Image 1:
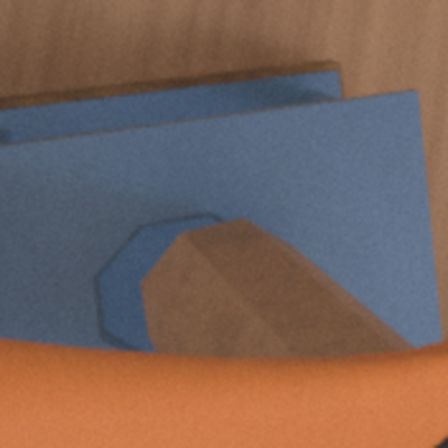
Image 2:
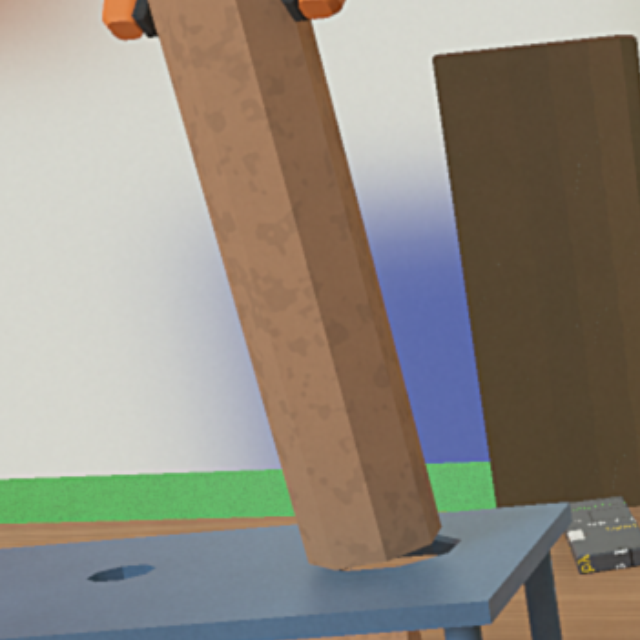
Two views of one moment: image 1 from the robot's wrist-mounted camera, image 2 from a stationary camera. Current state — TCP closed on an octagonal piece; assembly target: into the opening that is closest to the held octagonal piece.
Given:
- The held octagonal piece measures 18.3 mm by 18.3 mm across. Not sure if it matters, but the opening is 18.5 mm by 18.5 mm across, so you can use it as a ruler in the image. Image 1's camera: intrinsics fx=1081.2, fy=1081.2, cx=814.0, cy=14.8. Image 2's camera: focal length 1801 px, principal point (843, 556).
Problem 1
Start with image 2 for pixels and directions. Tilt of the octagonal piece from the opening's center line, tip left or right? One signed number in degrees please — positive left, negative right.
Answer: -5.6
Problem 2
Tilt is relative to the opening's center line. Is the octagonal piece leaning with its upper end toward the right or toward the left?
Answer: Its upper end is leaning toward the left.
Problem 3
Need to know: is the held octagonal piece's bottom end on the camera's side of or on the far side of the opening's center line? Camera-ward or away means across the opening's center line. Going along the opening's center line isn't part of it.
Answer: Camera's side
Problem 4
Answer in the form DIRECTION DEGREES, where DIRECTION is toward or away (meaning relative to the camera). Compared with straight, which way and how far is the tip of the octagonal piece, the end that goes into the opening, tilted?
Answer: away 3.4
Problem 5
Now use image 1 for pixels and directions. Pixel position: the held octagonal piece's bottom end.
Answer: (222, 289)
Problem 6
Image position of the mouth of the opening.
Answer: (184, 290)
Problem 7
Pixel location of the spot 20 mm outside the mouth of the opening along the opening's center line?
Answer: (202, 327)
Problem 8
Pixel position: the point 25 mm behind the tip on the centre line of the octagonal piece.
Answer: (273, 346)
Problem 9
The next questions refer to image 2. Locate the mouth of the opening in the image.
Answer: (389, 551)
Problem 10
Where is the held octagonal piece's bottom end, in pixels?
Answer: (376, 545)
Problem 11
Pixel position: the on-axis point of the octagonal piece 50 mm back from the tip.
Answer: (284, 208)
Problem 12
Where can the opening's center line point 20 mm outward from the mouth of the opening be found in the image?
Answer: (368, 420)
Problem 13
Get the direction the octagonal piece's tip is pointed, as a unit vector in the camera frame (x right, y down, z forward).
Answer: [0.17, 0.93, 0.33]
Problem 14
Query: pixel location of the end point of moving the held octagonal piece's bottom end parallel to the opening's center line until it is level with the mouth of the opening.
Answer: (378, 559)
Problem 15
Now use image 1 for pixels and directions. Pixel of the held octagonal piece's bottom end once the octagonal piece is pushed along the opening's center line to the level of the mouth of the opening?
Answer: (220, 285)
